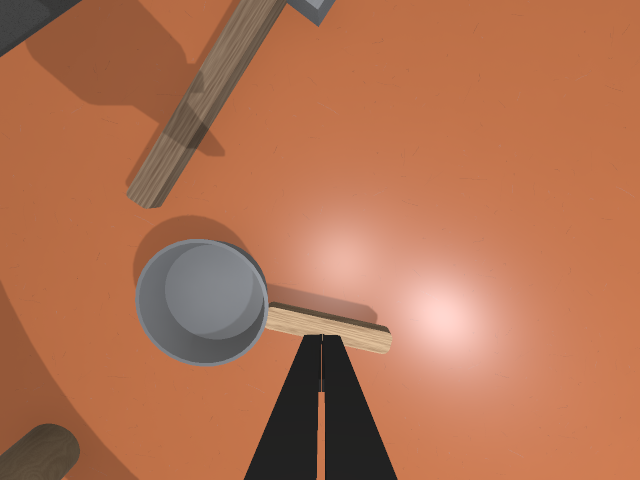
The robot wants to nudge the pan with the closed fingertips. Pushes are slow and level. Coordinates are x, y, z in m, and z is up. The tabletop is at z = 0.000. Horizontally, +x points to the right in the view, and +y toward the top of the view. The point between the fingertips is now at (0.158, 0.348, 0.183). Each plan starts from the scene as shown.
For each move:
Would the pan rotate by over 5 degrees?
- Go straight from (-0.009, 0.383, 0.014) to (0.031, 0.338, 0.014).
No.
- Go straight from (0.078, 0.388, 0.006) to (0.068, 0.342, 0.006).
No.
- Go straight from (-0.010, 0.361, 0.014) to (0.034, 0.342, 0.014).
Yes.
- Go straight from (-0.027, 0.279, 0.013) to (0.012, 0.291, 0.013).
No.
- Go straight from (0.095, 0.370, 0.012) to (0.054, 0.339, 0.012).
Yes.
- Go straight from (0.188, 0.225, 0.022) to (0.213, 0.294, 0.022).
Yes.
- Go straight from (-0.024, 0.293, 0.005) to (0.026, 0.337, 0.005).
Yes.
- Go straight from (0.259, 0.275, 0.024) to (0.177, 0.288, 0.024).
No.
